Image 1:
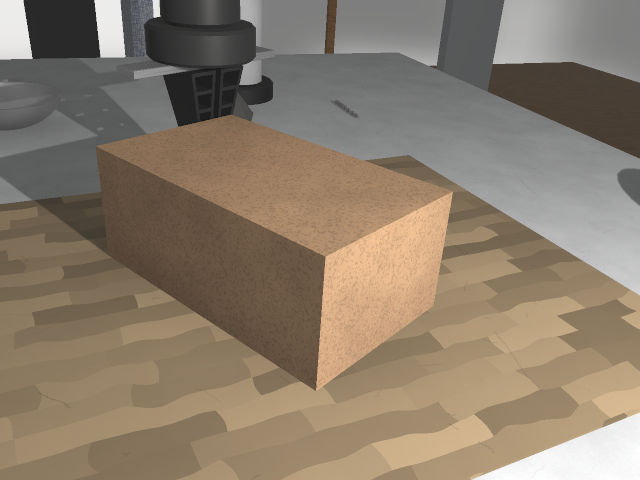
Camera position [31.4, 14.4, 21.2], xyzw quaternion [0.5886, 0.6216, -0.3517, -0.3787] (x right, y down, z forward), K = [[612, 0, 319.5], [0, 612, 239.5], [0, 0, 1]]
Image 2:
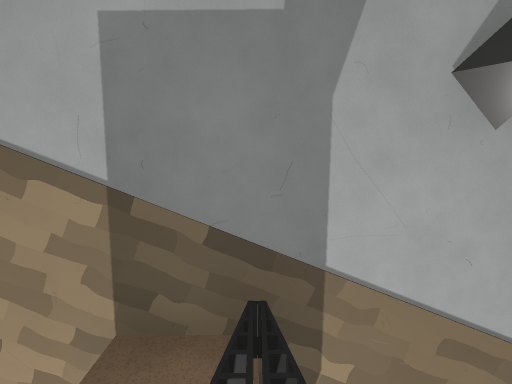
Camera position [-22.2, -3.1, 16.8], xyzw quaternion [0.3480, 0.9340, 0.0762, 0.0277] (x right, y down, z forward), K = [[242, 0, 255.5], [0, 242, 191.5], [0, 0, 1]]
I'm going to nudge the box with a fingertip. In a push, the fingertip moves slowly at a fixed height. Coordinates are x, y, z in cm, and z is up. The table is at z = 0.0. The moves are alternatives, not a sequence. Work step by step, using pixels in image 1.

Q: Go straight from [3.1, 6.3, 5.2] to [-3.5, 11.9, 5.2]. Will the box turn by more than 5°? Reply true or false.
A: Center of mass: [265, 226]
Path: [160, 248] to [276, 203]
The line of the push goes through the center of mass.
That leaves almost no lever to turn it.
Answer: false

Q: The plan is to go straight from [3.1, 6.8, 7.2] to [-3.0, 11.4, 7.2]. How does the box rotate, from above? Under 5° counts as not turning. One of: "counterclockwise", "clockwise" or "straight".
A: Center of mass: [265, 226]
Path: [167, 214] to [268, 176]
The line of the push goes through the center of mass.
That leaves almost no lever to turn it.
Answer: straight

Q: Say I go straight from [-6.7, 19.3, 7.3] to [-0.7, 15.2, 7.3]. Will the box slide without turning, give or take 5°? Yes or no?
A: Center of mass: [265, 226]
Path: [394, 161] to [331, 194]
Looking along the push, its line passes 4.4 cm left of the center of mass.
Pushing on the left turns it clockwise.
Answer: No
